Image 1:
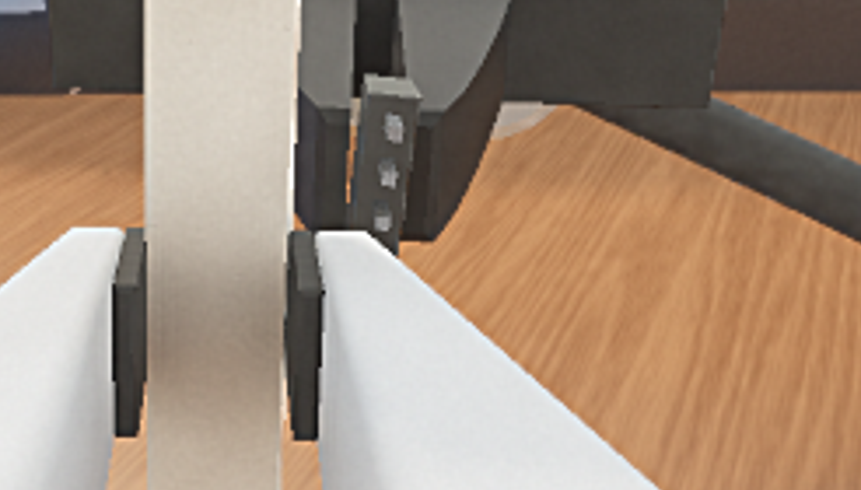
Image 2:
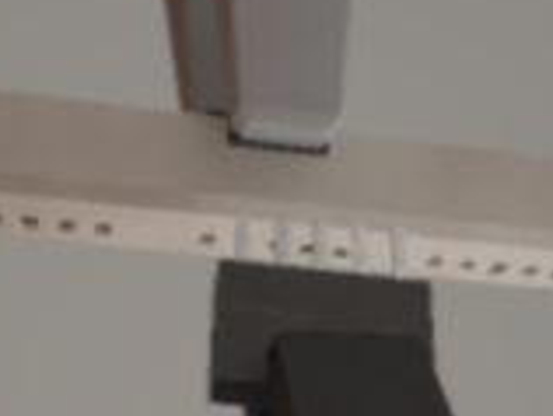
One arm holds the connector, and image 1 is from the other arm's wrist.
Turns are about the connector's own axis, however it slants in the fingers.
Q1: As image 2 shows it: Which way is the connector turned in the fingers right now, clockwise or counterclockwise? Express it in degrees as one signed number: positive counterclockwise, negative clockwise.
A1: 4
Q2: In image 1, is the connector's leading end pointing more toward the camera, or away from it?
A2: toward
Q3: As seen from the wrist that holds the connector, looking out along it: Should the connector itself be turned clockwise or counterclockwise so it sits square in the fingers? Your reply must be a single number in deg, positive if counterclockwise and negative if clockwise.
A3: -4
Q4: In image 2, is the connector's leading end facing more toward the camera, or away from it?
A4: away
